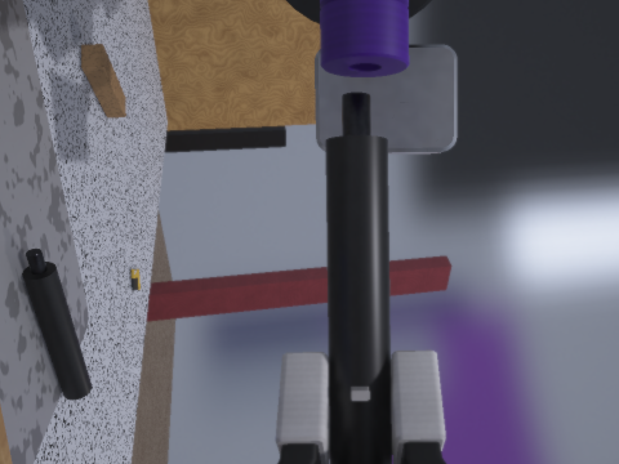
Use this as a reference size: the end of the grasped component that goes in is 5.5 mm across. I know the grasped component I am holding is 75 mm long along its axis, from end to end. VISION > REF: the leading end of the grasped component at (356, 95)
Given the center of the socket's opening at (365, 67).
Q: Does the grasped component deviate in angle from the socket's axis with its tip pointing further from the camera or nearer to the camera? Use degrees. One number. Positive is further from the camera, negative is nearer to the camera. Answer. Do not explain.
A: 2

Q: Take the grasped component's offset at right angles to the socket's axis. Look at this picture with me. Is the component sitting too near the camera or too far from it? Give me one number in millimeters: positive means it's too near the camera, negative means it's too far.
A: -7.4 mm
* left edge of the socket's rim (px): (348, 67)
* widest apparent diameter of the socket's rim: 33 px
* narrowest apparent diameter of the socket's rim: 8 px
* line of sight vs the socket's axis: 76°
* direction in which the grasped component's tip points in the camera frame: [-0.01, -1.00, 0.00]
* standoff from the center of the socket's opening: 3.4 mm
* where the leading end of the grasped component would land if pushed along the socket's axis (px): (355, 77)
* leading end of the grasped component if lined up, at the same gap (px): (365, 86)
